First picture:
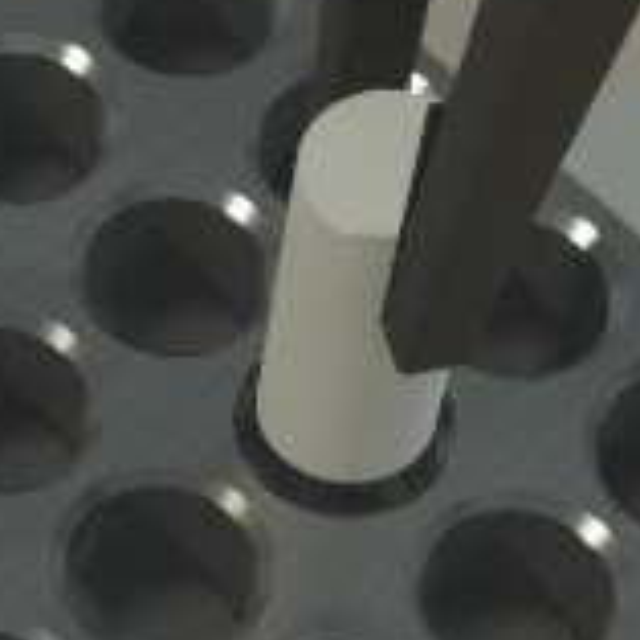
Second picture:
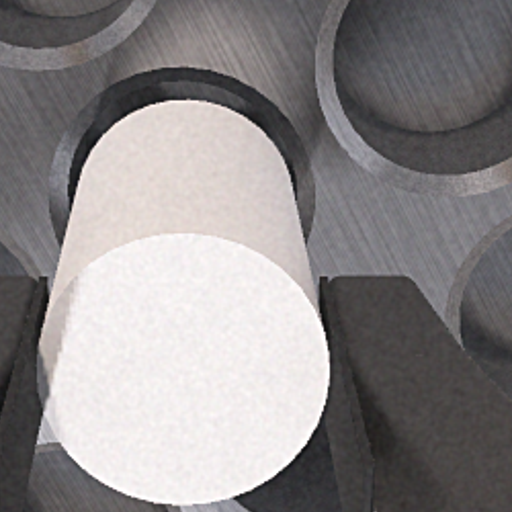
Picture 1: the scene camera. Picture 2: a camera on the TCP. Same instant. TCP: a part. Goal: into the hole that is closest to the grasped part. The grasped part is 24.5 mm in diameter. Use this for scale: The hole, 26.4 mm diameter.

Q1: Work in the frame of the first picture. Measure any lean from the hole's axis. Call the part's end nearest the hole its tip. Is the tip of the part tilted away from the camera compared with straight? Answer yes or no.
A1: no
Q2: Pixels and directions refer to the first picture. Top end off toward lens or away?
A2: away
